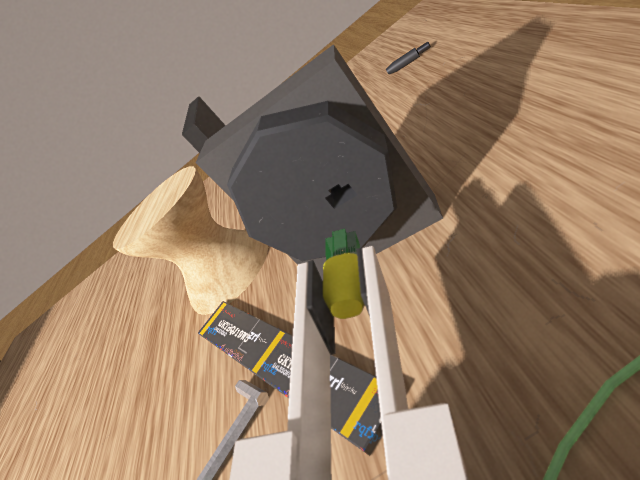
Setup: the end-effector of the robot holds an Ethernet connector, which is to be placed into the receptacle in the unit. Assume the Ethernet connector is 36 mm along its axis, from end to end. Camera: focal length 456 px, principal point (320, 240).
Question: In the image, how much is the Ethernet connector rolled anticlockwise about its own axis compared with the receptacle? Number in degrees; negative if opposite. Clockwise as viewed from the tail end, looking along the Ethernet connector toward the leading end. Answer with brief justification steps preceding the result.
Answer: Across its leading end, its midline runs from (328, 244) to (357, 237)
Matched to the receptacle, that would run from (330, 247) to (355, 233)
So it's rolled about 18° clockwise
Answer: -18
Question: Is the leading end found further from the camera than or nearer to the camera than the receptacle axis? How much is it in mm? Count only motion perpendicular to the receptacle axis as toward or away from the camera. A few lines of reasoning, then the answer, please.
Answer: Leading end at (342, 240), receptacle at (341, 196)
Gap along the axis ≈ 25.0 mm
Pushed straight in, it lands at (340, 204)
Its miss has a component of 8.1 px further from the camera
Scale that way ≈ 2.0 px/mm
Offset = 8.1 / 2.0 = 4.0 mm
Answer: 4.0 mm further
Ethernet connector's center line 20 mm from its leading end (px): (344, 276)
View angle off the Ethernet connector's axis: 38°
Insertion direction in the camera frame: [0.00, -0.61, 0.79]
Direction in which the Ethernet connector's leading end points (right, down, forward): [0.00, -0.61, 0.79]
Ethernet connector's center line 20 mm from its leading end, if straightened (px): (344, 276)
